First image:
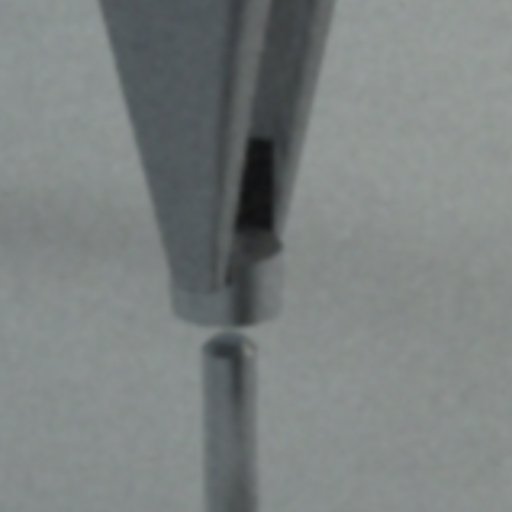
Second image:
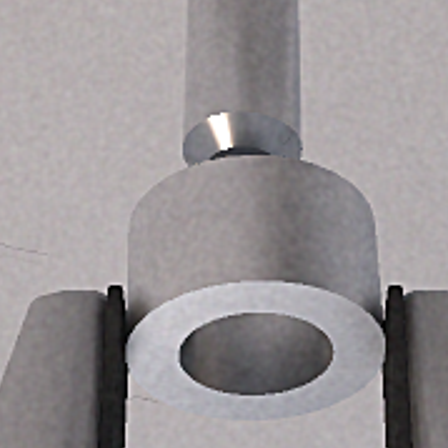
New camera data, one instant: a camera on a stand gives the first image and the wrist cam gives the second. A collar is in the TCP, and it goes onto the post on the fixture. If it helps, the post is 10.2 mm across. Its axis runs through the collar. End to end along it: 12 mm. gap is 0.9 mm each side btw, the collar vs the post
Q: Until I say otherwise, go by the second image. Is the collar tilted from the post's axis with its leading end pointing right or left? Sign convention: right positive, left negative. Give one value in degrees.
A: -1.7
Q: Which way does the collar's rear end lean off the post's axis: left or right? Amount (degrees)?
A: Right, 1.7°
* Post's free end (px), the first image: (229, 337)
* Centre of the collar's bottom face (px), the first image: (226, 307)
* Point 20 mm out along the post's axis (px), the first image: (228, 233)
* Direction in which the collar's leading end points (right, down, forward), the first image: [0.02, 0.94, 0.33]
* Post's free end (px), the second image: (242, 169)
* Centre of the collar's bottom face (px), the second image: (251, 231)
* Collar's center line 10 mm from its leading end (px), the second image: (255, 333)
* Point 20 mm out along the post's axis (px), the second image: (240, 374)
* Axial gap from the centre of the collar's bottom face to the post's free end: 6.2 mm
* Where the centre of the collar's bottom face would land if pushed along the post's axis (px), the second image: (251, 171)
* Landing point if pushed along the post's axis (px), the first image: (226, 339)
